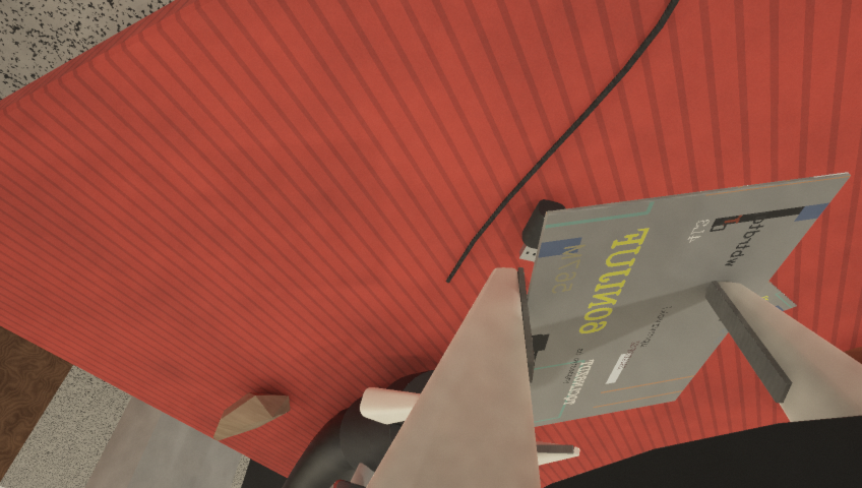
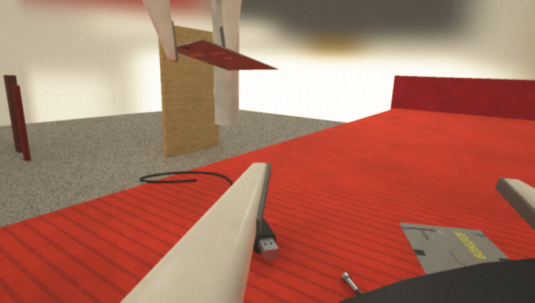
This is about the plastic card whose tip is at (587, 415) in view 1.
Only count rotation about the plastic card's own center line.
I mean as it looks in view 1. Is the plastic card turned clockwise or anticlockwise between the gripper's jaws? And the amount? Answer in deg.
Anticlockwise, 16°

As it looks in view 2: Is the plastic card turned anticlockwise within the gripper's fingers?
No
